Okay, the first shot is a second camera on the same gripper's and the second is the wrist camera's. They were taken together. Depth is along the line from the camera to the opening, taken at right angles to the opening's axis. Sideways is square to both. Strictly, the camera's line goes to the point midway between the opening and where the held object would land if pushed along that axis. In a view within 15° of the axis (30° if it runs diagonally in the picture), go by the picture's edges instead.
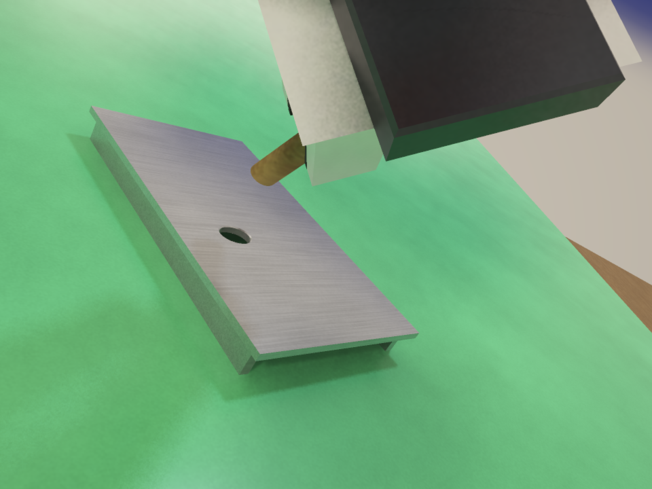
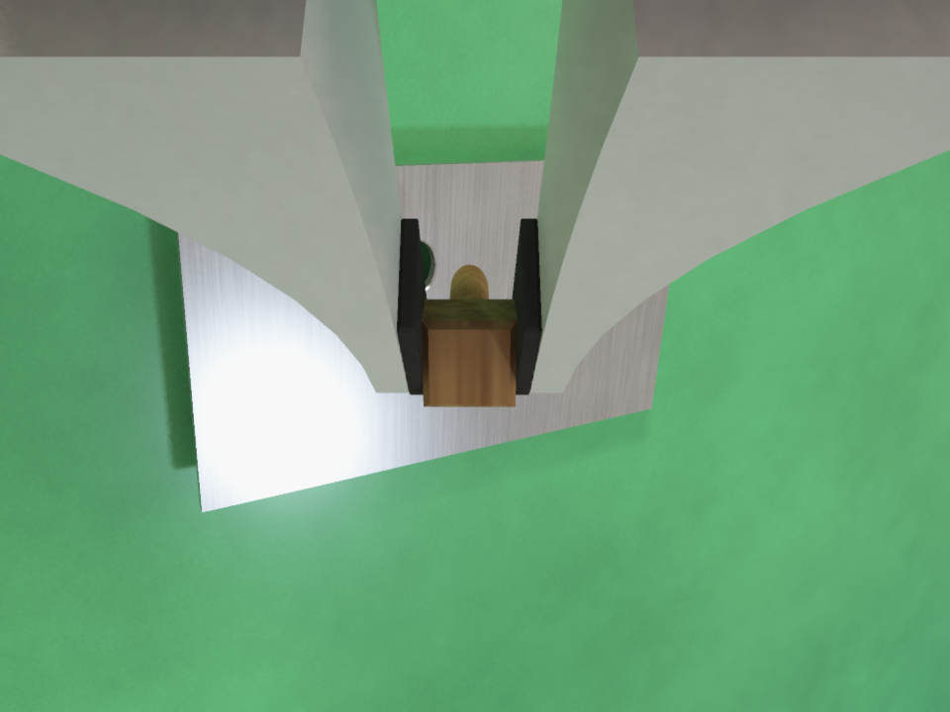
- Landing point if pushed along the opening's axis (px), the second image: (417, 260)

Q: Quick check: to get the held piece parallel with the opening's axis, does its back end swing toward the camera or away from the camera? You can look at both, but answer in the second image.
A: Away

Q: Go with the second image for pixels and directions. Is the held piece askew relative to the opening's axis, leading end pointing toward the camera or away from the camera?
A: Away

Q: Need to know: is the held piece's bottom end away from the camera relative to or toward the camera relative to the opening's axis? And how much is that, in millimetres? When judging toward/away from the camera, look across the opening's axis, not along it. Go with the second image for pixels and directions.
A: Toward, 1 mm

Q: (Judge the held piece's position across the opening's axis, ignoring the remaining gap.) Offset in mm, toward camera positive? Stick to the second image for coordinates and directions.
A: 1 mm
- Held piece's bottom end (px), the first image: (263, 174)
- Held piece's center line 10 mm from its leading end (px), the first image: (286, 158)
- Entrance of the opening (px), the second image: (417, 267)
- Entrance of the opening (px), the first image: (235, 234)
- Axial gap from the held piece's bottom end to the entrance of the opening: 22 mm
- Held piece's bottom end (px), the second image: (469, 289)

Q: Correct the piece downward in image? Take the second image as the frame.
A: Yes

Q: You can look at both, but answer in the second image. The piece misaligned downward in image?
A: No

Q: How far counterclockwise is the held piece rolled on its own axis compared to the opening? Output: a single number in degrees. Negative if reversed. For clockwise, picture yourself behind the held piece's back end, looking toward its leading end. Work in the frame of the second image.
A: 3
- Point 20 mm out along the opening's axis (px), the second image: (464, 294)
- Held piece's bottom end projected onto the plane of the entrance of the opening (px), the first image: (231, 234)
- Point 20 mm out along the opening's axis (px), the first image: (264, 180)

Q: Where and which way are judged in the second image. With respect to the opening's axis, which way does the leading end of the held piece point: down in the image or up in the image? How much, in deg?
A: Up, 16°
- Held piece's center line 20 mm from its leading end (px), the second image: (469, 327)

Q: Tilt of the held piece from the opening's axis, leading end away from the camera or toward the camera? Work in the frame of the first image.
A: Away

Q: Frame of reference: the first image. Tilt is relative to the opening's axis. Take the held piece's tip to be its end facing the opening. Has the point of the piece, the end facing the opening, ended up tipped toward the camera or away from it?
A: Away from it
